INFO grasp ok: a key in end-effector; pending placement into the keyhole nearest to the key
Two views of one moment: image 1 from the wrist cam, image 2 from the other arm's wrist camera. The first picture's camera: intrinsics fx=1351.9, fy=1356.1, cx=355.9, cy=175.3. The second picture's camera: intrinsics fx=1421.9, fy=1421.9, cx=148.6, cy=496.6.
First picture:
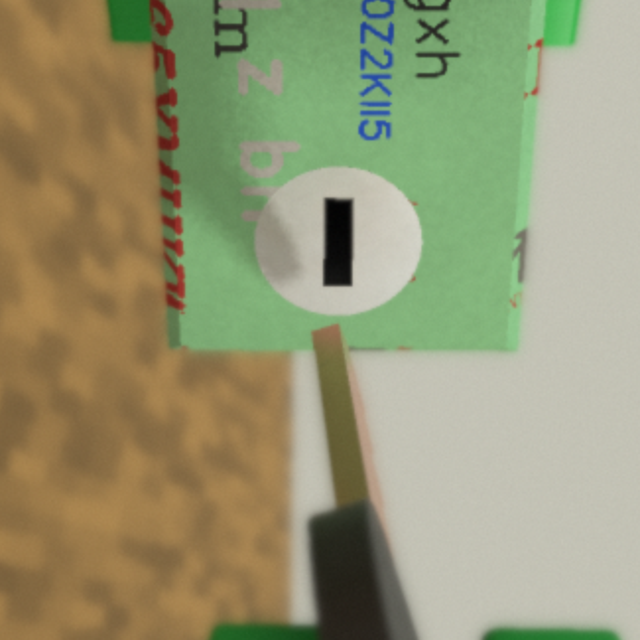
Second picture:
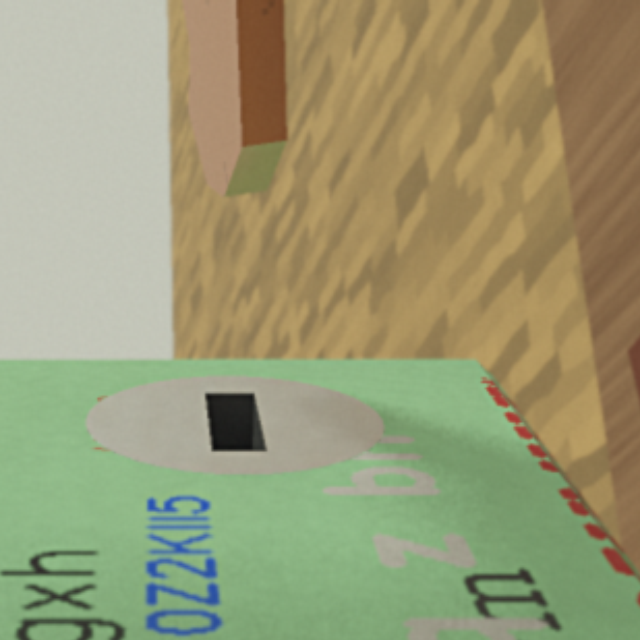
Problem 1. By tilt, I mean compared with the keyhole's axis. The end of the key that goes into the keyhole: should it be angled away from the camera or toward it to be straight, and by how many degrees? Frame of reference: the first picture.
Toward the camera, 6.1°
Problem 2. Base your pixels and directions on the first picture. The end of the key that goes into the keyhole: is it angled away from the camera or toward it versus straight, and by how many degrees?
Away from the camera, 6.1°
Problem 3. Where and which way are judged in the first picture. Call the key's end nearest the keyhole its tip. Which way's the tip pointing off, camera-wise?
Away from the camera.
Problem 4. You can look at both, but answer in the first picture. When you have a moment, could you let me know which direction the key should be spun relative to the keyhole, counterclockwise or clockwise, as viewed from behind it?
Clockwise
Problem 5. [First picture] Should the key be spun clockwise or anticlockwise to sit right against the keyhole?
clockwise
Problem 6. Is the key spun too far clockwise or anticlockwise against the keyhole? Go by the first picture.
anticlockwise
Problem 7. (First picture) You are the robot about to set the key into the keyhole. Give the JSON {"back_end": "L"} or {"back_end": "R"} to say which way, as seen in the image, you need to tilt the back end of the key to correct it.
{"back_end": "L"}
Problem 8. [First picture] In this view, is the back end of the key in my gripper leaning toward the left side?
No
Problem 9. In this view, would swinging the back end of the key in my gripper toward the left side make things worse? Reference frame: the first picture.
No
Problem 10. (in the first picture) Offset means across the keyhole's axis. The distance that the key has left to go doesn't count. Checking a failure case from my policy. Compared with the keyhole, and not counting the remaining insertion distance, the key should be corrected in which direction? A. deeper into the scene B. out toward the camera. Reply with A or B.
B
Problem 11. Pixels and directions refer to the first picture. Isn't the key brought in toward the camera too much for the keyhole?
No
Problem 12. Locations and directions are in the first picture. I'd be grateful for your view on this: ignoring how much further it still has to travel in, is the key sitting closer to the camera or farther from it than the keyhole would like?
farther
